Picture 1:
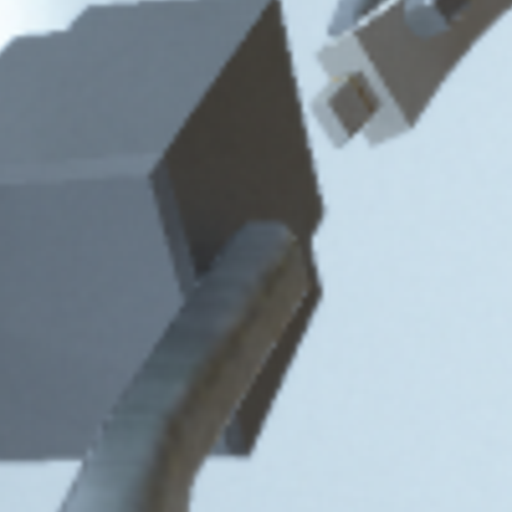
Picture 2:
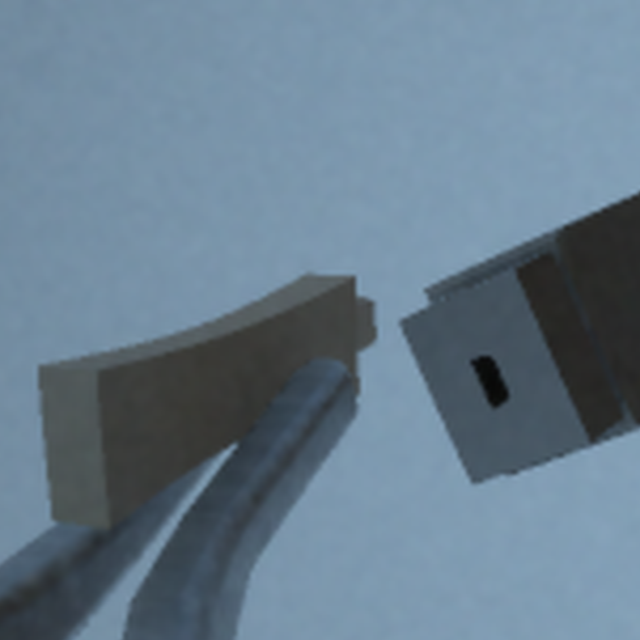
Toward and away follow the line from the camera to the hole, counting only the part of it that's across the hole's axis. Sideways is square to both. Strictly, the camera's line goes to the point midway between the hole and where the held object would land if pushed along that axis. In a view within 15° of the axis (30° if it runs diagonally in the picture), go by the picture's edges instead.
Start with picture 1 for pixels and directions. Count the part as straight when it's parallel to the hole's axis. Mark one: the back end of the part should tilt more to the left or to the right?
left
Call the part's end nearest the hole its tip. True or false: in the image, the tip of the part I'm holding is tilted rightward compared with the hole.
False
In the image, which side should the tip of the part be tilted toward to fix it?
Right
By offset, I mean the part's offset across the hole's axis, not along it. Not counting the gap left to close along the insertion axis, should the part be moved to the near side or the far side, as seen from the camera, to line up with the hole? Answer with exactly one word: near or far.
near
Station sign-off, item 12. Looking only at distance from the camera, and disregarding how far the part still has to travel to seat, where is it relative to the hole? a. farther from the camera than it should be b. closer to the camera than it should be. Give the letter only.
a
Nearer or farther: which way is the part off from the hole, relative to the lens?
Farther
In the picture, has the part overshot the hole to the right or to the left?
It has overshot to the right.
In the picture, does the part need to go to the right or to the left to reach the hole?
It needs to go to the left.
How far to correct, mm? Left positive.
7.6 mm
